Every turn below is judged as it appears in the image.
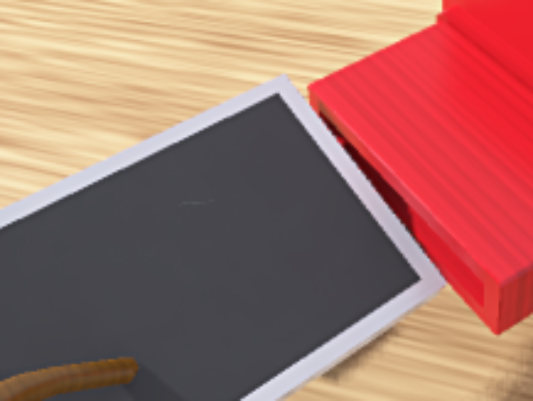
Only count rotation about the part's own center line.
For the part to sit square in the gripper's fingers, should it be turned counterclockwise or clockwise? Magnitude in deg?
Counterclockwise, 20.8 degrees
